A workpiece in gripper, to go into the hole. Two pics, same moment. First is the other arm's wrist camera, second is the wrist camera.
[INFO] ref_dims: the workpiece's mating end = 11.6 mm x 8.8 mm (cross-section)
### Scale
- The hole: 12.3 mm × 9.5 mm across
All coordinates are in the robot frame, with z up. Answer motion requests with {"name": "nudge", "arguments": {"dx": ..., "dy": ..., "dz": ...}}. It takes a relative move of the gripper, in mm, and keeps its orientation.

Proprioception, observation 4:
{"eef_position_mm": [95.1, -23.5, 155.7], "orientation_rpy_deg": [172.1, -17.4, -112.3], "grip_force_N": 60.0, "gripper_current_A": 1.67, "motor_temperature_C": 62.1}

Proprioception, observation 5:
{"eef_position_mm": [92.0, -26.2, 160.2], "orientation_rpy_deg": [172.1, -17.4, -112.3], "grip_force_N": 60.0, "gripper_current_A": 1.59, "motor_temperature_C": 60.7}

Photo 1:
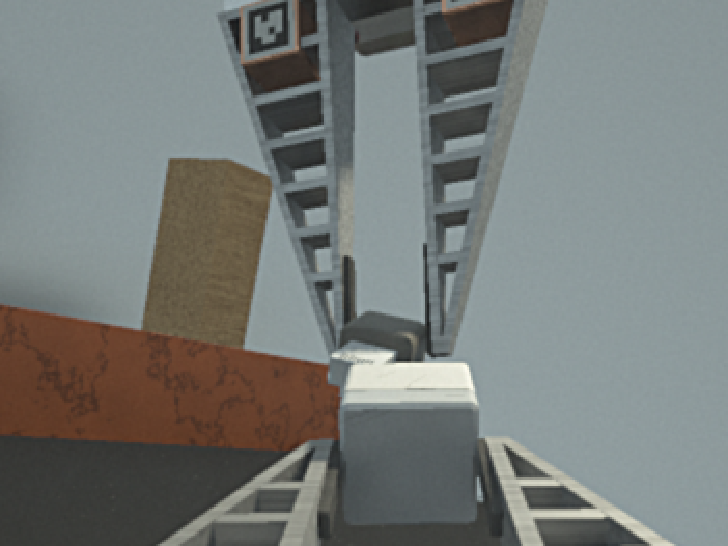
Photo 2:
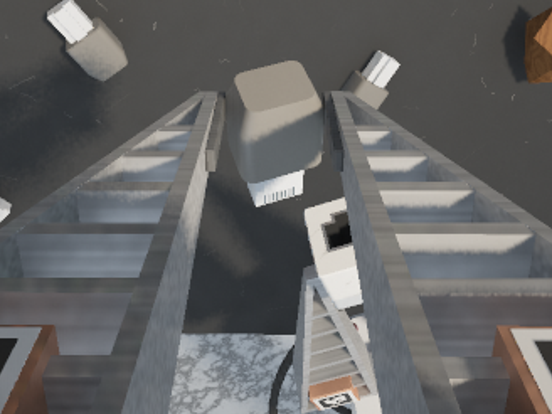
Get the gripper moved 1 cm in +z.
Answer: {"name": "nudge", "arguments": {"dx": 0.0, "dy": 0.0, "dz": 10.0}}
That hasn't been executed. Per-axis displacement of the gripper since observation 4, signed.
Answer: [-3.1, -2.7, 4.5]
